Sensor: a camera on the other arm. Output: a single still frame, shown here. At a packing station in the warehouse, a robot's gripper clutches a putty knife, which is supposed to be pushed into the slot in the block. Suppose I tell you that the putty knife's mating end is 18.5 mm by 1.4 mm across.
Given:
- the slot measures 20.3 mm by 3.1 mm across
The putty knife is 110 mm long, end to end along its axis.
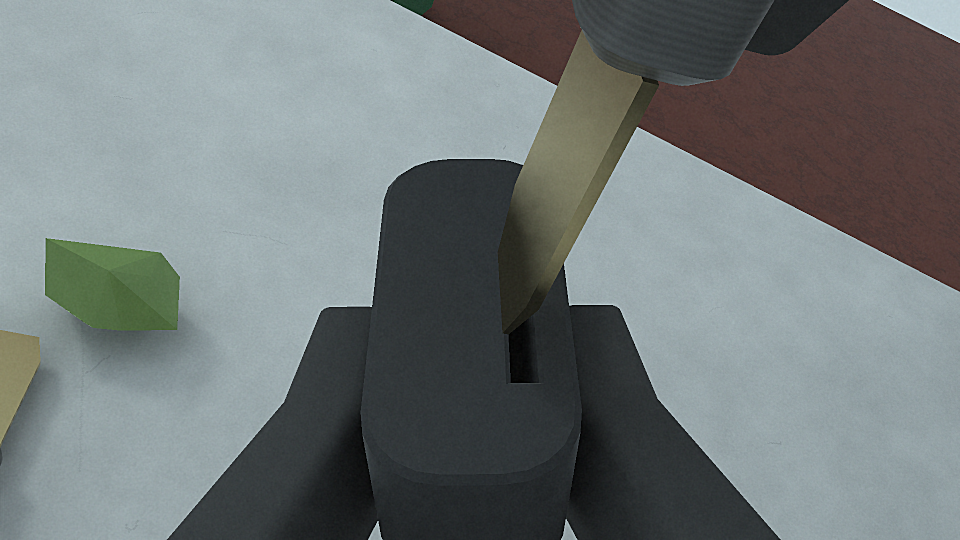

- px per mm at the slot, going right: 8.5
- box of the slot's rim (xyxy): [504, 250, 539, 380]
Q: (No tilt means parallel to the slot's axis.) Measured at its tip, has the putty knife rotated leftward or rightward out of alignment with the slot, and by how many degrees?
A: Leftward, 17°
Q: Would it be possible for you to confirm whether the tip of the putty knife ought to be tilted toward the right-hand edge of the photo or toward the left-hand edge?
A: It ought to be tilted toward the right-hand edge.
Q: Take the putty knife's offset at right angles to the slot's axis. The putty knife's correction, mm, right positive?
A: 2.2 mm
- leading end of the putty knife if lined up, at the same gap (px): (522, 284)
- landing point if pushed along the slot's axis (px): (501, 317)
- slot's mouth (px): (520, 310)
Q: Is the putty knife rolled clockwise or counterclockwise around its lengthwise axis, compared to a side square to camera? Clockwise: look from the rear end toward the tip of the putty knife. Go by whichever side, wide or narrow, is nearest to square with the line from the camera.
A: counterclockwise
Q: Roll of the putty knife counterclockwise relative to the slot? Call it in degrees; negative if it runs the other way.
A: 1
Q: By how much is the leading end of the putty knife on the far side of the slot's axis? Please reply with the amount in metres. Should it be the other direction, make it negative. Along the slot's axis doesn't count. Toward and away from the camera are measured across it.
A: -0.0012
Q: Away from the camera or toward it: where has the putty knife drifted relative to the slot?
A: Toward it
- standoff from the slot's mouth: 0.0045 m
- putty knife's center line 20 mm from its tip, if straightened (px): (507, 148)
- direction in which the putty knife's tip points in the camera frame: [-0.29, 0.67, 0.68]
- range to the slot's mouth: 9.4 cm
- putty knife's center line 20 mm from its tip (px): (567, 156)
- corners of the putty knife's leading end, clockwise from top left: (497, 252), (503, 253), (508, 334), (502, 333)
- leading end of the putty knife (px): (502, 291)
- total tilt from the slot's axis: 17°
